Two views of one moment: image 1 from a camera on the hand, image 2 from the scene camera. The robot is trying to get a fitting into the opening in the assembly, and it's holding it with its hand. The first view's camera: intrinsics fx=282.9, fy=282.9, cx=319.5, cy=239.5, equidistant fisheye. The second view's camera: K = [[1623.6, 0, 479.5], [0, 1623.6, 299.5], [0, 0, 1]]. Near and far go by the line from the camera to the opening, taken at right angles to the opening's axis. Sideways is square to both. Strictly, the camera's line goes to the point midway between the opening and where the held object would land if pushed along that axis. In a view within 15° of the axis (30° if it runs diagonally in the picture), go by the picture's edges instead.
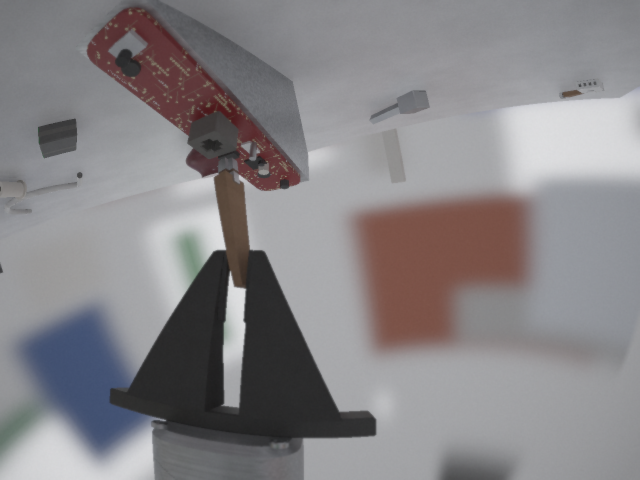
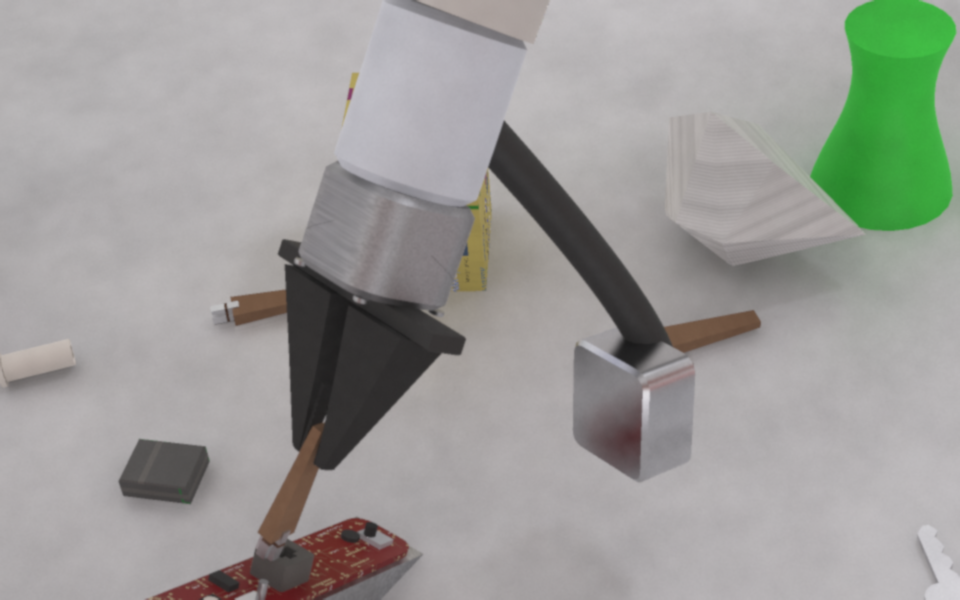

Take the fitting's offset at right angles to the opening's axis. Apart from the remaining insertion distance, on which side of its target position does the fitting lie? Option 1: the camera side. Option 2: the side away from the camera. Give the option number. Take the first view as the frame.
2
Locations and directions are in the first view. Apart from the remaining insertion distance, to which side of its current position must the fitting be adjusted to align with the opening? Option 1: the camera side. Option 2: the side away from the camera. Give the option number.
1
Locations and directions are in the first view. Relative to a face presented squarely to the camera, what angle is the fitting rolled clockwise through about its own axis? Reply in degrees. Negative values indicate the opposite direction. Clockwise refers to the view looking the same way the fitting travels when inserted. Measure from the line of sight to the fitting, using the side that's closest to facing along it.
-35
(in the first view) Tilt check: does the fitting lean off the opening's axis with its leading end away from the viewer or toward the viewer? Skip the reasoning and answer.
away
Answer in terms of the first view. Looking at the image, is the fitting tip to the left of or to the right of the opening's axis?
right
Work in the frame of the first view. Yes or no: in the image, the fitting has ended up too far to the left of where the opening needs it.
No
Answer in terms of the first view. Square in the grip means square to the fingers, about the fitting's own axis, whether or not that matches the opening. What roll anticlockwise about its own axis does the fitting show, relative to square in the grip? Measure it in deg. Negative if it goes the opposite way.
22
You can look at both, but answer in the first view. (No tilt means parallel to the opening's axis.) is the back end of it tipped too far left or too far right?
right
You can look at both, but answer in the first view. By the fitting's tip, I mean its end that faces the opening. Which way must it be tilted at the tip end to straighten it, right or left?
right
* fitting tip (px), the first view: [227, 163]
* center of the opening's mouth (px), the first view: [211, 146]
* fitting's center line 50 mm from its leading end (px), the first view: [243, 282]
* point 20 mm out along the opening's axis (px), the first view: [205, 192]
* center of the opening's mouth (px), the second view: [284, 551]
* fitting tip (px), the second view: [266, 553]
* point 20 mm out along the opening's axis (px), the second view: [296, 497]
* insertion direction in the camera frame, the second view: [-0.23, 0.92, 0.31]
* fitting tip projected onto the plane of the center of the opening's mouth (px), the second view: [264, 560]
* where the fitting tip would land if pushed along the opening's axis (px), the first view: [227, 157]
